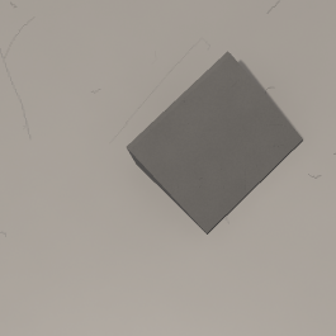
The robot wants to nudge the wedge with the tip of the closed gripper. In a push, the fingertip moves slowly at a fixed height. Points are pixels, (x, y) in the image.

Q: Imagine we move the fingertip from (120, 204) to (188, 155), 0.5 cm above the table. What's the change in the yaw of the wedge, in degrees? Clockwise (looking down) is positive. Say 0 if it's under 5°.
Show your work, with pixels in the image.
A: In the image, it goes mostly right.
The center of mass is at (208, 137).
The push's line passes through the center of mass.
Pushing right, through the center of mass, slides it with almost no turn.
Answer: 0
